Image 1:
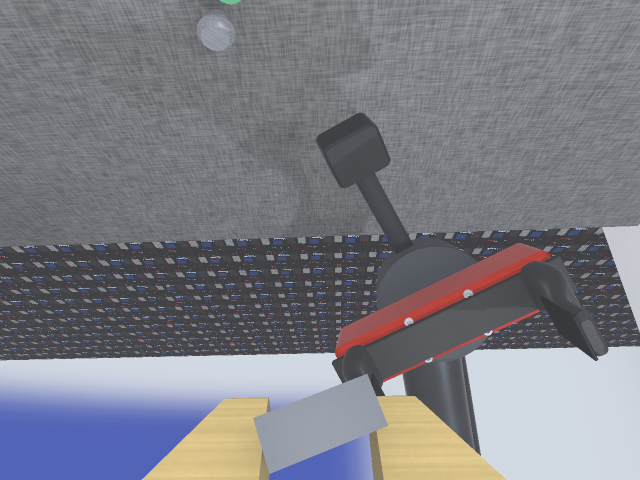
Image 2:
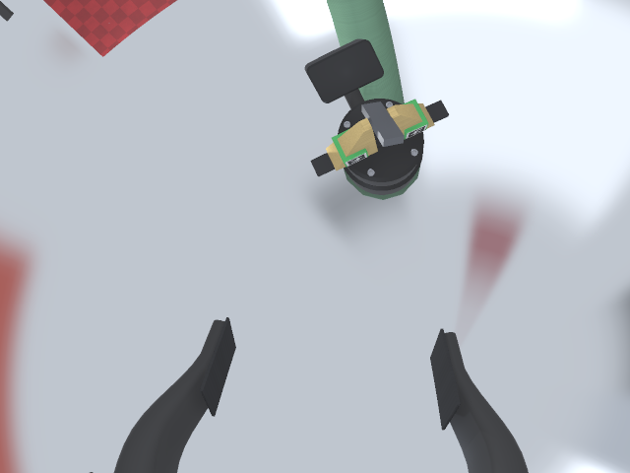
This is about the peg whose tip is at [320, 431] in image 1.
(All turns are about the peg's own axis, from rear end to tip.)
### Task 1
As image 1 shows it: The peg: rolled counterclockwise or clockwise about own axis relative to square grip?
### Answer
counterclockwise
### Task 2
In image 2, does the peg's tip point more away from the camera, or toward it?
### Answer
toward
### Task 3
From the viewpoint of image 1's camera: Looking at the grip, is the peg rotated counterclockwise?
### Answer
yes
